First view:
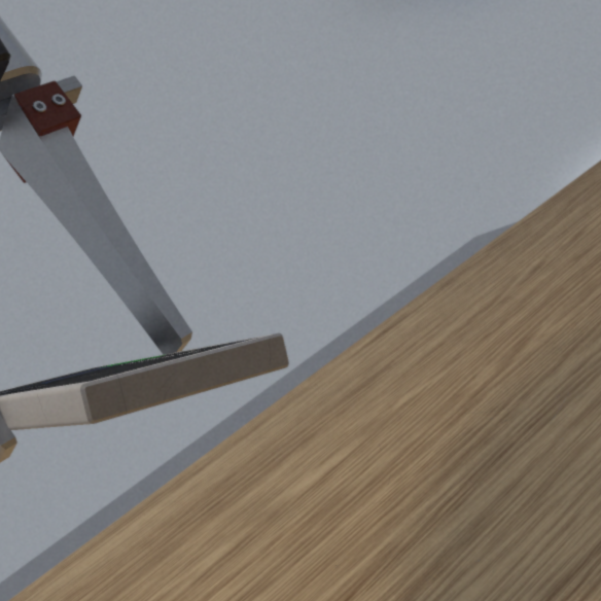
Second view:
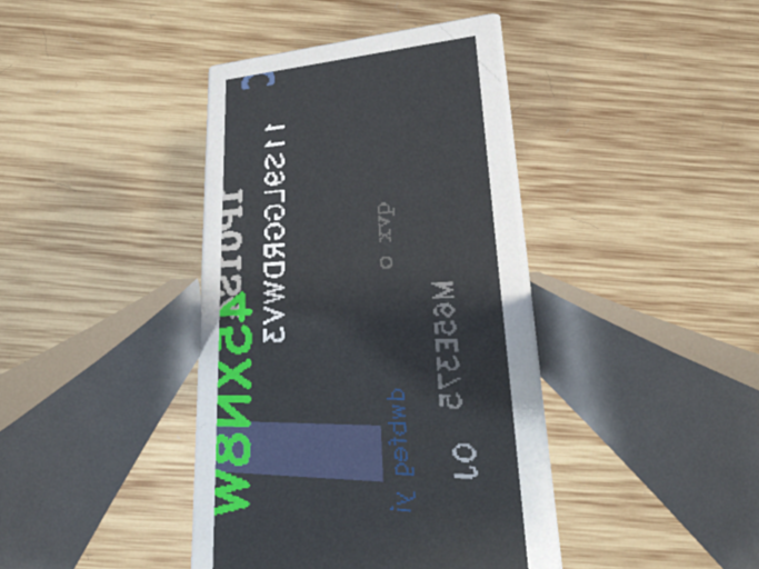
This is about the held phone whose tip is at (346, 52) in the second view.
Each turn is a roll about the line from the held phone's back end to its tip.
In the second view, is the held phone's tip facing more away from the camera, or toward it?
Away

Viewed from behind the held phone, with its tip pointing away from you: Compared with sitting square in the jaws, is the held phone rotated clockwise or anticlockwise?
Anticlockwise

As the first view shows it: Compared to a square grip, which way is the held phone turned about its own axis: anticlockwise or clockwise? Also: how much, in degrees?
Clockwise, 15°

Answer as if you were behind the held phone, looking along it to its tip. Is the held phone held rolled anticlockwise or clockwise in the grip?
Anticlockwise

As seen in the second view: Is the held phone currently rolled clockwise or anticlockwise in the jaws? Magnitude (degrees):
Anticlockwise, 15°
